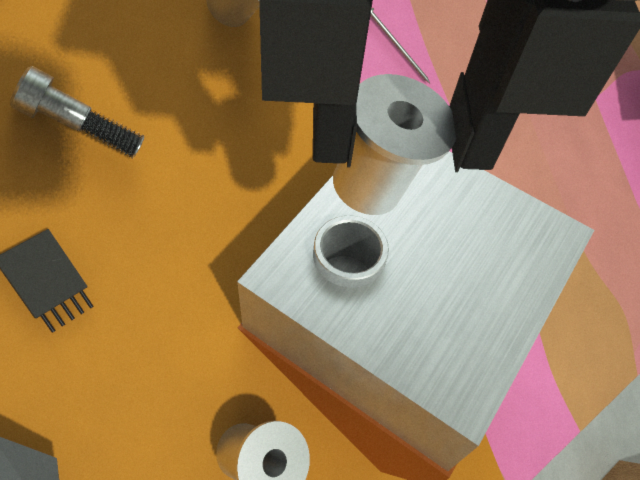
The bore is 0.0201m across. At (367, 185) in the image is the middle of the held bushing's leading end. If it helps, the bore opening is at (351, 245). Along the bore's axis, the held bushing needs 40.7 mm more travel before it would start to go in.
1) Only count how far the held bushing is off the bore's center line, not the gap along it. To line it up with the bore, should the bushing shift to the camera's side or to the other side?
the other side

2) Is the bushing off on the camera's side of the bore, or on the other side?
the camera's side

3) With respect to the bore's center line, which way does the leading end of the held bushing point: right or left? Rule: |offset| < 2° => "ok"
Left

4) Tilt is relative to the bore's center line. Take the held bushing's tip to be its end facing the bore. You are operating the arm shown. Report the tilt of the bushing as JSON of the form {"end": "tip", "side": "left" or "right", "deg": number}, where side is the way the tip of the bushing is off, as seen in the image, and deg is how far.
{"end": "tip", "side": "left", "deg": 11}
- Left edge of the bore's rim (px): (322, 239)
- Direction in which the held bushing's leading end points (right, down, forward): [-0.26, 0.51, 0.82]
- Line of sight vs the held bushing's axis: 42°
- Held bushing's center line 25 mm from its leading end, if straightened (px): (380, 121)
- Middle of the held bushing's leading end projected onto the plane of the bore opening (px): (351, 259)
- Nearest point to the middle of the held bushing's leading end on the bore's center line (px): (367, 170)
